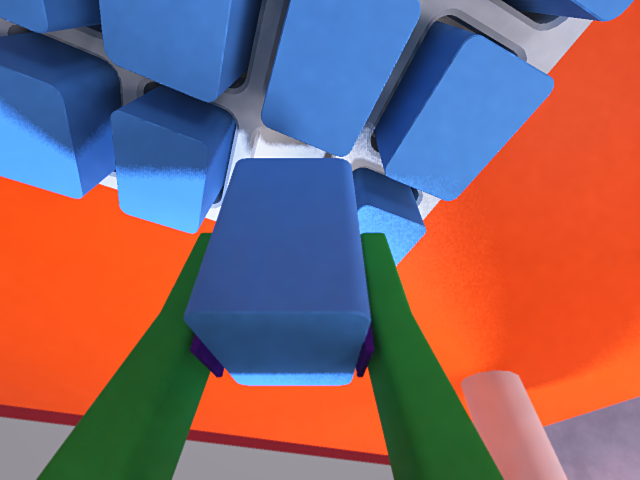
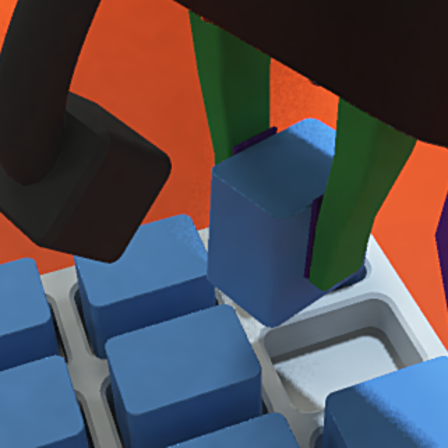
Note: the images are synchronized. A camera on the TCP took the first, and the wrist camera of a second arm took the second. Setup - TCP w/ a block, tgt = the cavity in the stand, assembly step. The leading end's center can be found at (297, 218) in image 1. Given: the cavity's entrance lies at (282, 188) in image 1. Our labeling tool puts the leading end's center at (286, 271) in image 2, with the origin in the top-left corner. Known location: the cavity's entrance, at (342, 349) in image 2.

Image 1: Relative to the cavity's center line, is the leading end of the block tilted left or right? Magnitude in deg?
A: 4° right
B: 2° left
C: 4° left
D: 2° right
C
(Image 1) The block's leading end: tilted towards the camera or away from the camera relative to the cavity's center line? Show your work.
Leading end at (297, 218)
30 mm back along its center line: (289, 326)
If it were straight, that would be at (281, 316)
The difference has a component of 9.4 px away from the camera
At about 2.82 px/mm, that's 9.4 / 2.82 = 3.3 mm
Its back end leans asin(3.3 / 30) = 6° that way, so its leading end points towards the camera
=> towards
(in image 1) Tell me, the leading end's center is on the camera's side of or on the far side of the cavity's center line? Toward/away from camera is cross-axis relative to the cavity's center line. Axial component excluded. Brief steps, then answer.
Image 1: leading end at (297, 218), cavity at (282, 188)
Image 2: leading end at (286, 271), cavity at (342, 349)
Let g be the gap along the axis, d the offset away from image 1's camera, and s the offset to the right in image 1
s ≈ 6.8 mm
In image 1 it looks 6.6 mm out along the axis: 0.55 g + 0.84 d - 0.04 s = 6.6
In image 2 it looks -17.0 mm across the axis (right is positive): 0.8 d - 0.61 s = -17.0
Solving: g = 37.0 mm, d = -16.1 mm
=> camera's side
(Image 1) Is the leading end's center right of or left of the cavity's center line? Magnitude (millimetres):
right, 6.8 mm
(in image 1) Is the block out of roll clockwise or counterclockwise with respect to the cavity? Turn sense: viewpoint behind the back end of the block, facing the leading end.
counterclockwise
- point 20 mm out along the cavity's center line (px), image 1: (274, 219)
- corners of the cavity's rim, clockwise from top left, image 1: (258, 124), (338, 158), (300, 235), (235, 214)
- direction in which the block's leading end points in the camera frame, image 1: [0.00, -0.76, 0.65]
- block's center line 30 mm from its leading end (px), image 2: (295, 184)
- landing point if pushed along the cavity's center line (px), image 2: (283, 354)
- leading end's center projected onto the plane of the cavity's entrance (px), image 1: (307, 156)
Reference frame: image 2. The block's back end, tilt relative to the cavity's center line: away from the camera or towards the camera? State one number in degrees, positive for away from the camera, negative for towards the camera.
7
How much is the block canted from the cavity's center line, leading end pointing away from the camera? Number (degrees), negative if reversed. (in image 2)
-7
